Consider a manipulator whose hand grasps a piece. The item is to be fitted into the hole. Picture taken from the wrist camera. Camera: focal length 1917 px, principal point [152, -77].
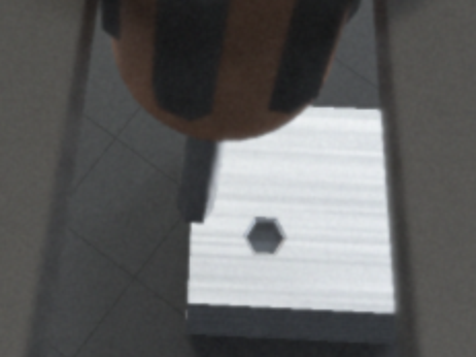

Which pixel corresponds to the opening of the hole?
[265, 236]

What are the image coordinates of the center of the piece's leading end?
[194, 208]

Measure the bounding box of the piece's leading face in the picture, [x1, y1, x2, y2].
[177, 192, 212, 224]

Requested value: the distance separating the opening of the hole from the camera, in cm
24.0 cm

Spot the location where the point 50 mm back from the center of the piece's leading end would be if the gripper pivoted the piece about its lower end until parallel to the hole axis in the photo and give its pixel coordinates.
[204, 60]

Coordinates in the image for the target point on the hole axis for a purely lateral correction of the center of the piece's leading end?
[276, 182]

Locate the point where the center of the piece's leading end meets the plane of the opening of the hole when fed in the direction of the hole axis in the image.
[191, 260]

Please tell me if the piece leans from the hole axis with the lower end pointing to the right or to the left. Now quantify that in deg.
left, 1.5°

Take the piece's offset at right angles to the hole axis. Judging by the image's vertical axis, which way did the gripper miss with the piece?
Down

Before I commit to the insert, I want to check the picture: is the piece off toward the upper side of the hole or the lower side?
It's off toward the lower side in the picture.

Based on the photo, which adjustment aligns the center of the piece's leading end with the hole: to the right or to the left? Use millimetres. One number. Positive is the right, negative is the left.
9

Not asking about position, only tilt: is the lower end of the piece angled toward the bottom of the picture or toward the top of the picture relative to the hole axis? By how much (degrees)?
down, 0.5°
